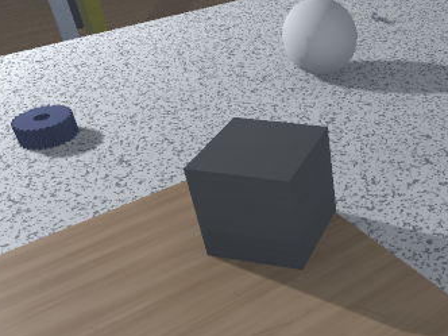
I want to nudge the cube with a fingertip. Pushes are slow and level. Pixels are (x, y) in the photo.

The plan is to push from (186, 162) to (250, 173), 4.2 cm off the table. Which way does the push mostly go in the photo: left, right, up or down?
right

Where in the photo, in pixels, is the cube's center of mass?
(267, 191)

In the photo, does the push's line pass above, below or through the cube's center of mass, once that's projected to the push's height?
Through it

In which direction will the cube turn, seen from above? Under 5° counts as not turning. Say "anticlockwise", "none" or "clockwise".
none
